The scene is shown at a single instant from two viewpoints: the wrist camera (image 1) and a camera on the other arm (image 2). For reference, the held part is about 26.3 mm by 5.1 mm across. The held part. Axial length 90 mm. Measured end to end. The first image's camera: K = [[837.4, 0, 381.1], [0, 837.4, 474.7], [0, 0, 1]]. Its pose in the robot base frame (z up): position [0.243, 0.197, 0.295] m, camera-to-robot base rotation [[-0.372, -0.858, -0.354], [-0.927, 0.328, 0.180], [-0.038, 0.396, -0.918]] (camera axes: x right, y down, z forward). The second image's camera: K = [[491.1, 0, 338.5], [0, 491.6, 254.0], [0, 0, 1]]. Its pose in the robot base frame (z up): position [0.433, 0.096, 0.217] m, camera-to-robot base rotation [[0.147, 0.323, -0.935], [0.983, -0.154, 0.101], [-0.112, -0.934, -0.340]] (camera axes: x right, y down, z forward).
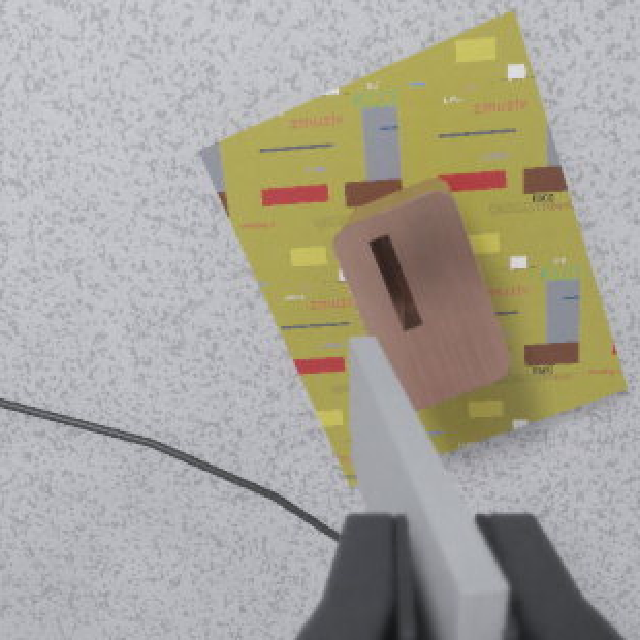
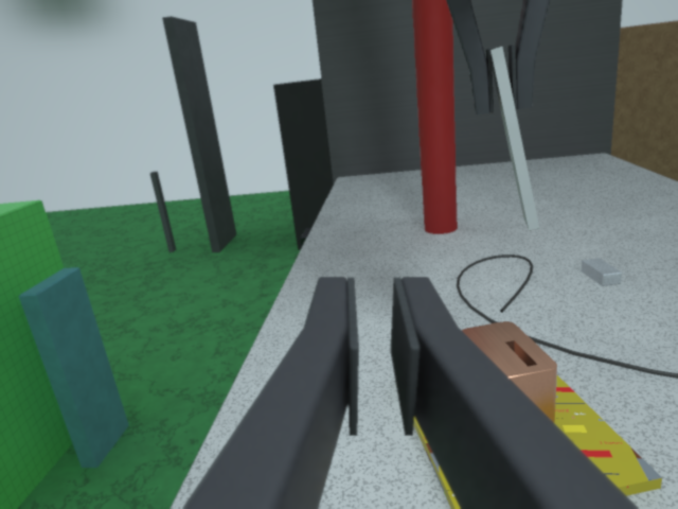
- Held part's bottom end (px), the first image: (362, 398)
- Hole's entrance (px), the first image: (396, 283)
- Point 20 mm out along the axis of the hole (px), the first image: (394, 298)
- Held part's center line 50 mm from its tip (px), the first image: (408, 515)
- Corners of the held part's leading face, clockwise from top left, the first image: (348, 336), (374, 335), (374, 456), (350, 457)
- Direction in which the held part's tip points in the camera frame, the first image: [-0.16, -0.44, 0.89]
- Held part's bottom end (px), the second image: (531, 223)
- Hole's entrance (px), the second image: (520, 352)
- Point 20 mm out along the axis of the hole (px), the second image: (521, 321)
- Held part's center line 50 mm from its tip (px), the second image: (511, 130)
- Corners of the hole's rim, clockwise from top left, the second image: (504, 342), (514, 340), (538, 364), (527, 366)
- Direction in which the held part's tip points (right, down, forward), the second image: [0.29, 0.93, 0.24]
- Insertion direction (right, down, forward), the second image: [0.11, 0.93, 0.34]
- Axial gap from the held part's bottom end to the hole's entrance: 0.0740 m
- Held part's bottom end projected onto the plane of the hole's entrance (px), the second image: (528, 344)
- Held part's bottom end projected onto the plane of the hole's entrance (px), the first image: (377, 317)
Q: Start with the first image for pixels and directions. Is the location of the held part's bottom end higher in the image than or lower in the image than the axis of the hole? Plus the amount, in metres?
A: Lower, 0.0096 m
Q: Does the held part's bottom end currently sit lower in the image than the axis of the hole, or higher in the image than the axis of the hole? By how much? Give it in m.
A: Lower, 0.0096 m
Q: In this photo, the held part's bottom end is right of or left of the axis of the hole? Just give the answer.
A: Left
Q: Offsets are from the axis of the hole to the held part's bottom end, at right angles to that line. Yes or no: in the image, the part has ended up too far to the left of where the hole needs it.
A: Yes
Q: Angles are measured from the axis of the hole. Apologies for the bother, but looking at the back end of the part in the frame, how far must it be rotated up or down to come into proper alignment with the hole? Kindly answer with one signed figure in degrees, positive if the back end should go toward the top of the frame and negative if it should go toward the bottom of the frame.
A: +3°
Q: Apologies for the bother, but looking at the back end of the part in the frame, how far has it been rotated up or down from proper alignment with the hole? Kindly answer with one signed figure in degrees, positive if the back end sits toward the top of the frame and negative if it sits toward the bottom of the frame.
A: -3°
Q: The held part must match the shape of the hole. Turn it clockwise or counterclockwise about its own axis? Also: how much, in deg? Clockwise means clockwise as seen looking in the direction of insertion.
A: Counterclockwise, 22°
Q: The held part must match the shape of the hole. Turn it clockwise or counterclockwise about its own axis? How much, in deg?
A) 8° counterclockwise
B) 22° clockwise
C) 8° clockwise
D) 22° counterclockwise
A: D
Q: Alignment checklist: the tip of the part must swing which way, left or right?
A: right
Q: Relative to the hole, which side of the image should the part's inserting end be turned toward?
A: Right
